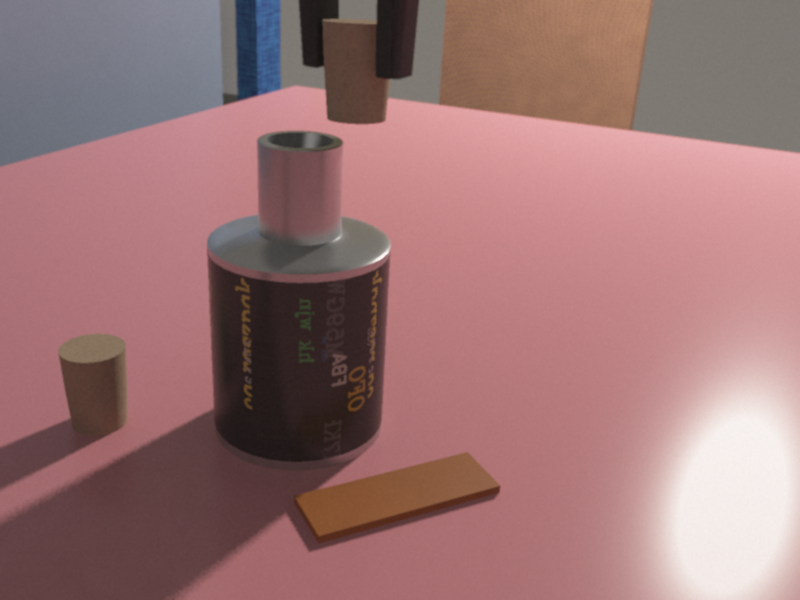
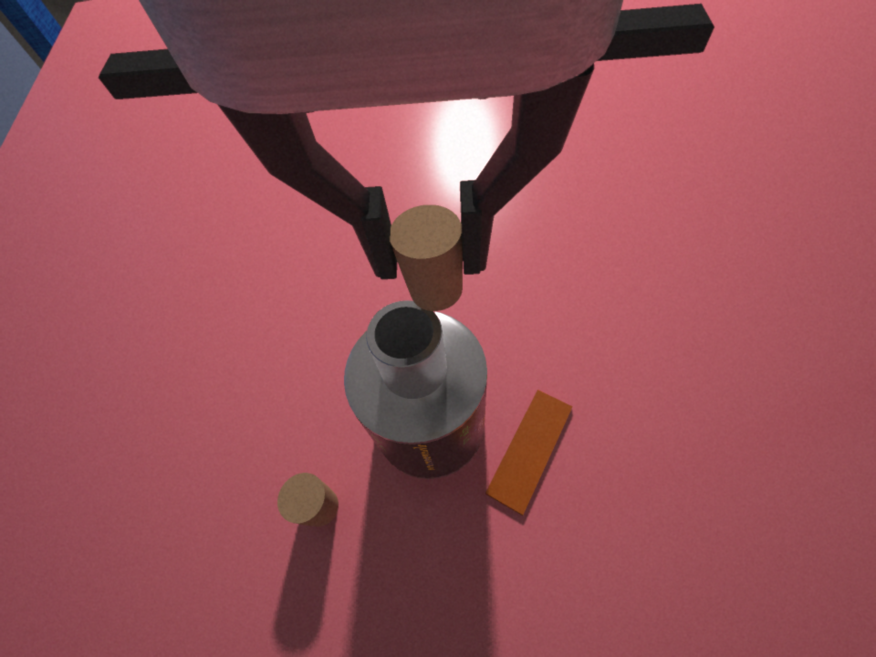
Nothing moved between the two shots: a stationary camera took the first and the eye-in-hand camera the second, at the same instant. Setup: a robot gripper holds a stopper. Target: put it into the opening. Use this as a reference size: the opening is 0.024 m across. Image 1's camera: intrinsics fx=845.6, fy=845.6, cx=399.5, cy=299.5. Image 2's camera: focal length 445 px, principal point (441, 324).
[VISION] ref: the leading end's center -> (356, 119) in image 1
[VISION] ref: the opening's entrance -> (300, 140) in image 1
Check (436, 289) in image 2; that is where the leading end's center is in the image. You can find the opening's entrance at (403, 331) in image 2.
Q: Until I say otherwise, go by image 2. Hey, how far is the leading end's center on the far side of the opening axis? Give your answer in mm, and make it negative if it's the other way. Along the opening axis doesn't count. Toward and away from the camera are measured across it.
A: 12

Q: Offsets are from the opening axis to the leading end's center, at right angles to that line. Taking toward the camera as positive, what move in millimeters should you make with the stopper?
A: 12 mm

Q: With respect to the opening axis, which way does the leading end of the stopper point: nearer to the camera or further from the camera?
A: Nearer

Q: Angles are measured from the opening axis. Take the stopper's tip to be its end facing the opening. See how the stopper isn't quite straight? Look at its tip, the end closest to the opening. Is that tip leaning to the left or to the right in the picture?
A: Right

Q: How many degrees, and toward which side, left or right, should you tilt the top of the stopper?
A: 2 degrees, right
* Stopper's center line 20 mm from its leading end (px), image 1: (357, 62)
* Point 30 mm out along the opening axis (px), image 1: (300, 53)
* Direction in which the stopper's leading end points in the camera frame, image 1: [-0.04, 0.93, 0.36]
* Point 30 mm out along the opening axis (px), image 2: (391, 289)
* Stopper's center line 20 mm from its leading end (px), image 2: (430, 256)
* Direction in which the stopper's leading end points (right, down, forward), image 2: [0.10, 0.53, 0.84]
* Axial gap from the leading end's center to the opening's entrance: 7 mm
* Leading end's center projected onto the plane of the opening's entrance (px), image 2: (437, 299)
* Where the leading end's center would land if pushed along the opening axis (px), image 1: (355, 139)
